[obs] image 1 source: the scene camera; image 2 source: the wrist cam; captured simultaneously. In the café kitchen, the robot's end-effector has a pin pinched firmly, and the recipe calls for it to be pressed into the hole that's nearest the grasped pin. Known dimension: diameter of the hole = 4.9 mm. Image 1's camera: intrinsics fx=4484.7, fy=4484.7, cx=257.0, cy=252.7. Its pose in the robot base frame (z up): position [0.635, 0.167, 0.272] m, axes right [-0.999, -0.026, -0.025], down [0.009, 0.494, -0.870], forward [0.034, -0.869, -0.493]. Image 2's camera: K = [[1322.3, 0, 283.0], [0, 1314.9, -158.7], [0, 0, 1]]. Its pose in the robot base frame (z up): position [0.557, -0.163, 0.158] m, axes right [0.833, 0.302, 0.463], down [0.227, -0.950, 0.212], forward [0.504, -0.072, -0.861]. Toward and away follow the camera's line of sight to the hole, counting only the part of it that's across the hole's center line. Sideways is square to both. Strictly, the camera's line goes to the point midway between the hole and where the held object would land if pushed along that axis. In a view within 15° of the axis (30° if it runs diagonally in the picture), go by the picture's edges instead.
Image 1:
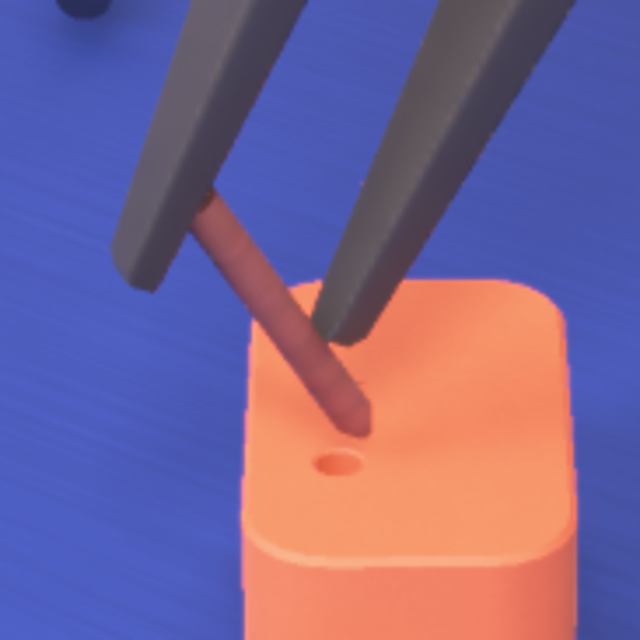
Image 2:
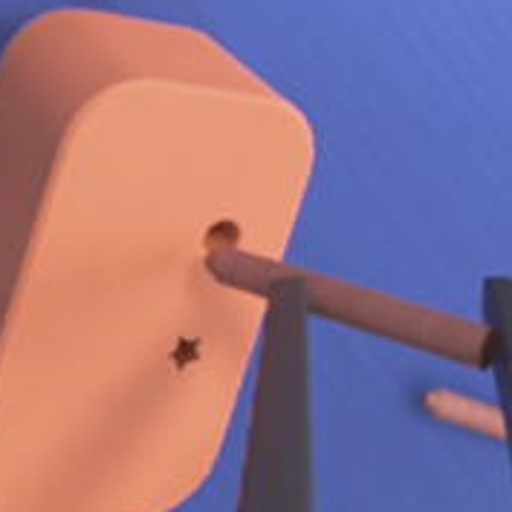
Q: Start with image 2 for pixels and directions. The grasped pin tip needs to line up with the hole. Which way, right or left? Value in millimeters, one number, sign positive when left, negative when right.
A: -3
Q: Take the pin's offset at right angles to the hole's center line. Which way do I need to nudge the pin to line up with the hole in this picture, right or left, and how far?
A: Right, 3 mm
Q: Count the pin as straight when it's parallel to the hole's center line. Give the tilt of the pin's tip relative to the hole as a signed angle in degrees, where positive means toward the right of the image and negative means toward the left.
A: -25.5°
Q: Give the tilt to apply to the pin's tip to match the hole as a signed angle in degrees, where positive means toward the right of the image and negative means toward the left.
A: +25.5°
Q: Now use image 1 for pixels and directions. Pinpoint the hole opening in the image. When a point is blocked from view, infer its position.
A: [338, 461]
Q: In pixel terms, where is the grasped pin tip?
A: [365, 432]
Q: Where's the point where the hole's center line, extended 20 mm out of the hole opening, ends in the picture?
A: [335, 293]
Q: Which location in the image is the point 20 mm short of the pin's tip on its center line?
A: [273, 307]
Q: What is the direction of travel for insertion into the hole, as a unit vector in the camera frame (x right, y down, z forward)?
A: [0.02, 0.87, 0.49]
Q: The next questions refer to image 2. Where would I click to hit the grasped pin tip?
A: [207, 259]
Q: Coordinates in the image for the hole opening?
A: [222, 239]
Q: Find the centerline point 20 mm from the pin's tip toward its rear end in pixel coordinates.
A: [353, 306]
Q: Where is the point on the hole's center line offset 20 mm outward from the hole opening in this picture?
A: [299, 326]
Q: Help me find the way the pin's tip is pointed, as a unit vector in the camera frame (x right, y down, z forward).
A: [-0.84, -0.09, 0.54]
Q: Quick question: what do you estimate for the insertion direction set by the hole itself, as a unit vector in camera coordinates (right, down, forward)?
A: [-0.46, -0.21, 0.86]
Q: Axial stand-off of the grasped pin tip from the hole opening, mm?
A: 3 mm
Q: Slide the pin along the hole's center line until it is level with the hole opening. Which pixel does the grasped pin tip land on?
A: [198, 249]
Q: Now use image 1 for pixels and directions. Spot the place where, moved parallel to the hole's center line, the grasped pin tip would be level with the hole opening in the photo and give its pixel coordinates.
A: [365, 454]
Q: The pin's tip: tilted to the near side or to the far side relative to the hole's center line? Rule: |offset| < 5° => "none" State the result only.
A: Far side
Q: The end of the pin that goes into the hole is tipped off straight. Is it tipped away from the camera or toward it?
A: away
